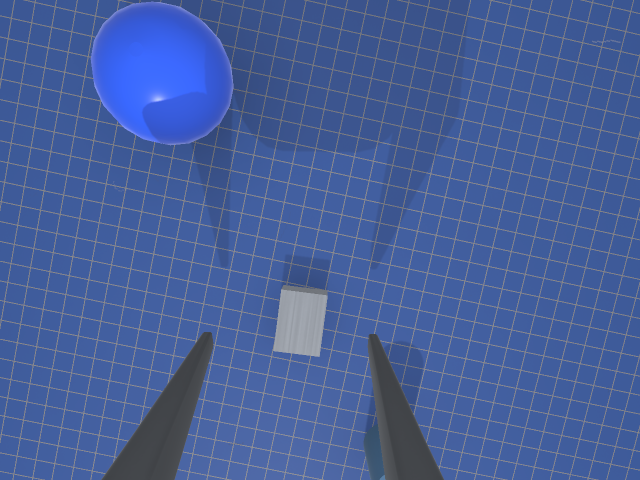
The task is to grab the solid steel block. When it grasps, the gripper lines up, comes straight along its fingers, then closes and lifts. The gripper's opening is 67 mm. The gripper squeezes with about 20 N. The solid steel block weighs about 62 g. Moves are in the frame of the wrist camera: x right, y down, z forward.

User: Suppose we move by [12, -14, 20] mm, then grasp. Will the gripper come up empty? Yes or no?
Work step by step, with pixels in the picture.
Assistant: Open fingertips: [248, 299] and [387, 301]
Their height above the table: 7 mm
Way in: clear.
The fingers overlap it by 9 mm from their tips.
Width at the pads: 23 mm
Once gripped, the pads press on it about 10° from head-on.
Weight: about 62 g
Center of mass: [300, 319]
The pads can hold that.
Answer: No

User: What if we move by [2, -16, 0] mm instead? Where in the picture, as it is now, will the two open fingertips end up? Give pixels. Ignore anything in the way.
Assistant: [216, 302] and [371, 304]

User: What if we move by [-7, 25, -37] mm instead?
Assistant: [160, 441] and [361, 443]

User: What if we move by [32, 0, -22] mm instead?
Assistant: [281, 354] and [460, 356]
